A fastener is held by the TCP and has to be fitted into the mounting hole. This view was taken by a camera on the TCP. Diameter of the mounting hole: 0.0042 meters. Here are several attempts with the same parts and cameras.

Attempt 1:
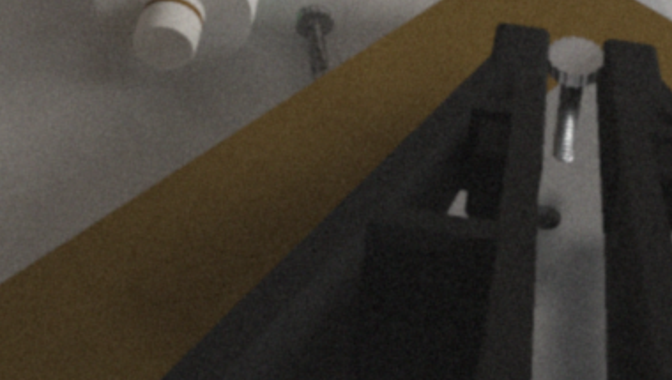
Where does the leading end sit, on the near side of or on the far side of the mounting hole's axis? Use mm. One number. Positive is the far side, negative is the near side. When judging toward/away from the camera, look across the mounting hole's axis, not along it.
7.2

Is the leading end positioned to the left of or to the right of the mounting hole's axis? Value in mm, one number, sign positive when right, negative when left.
0.6
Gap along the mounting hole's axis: 4.6 mm

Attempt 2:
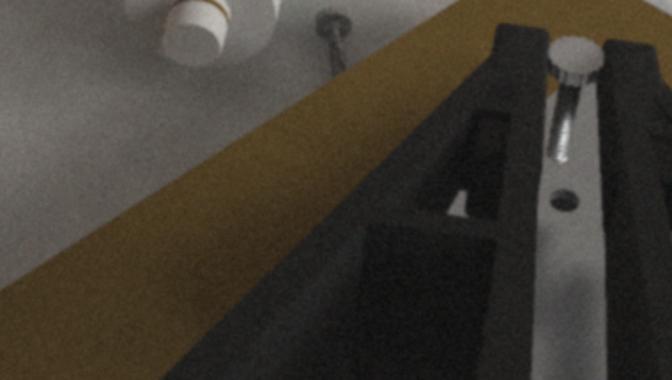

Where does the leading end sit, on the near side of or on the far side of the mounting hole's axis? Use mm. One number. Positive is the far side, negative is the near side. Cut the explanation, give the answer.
0.4

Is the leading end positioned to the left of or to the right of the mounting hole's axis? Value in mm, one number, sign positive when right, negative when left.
-2.2
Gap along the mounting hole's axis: 7.7 mm
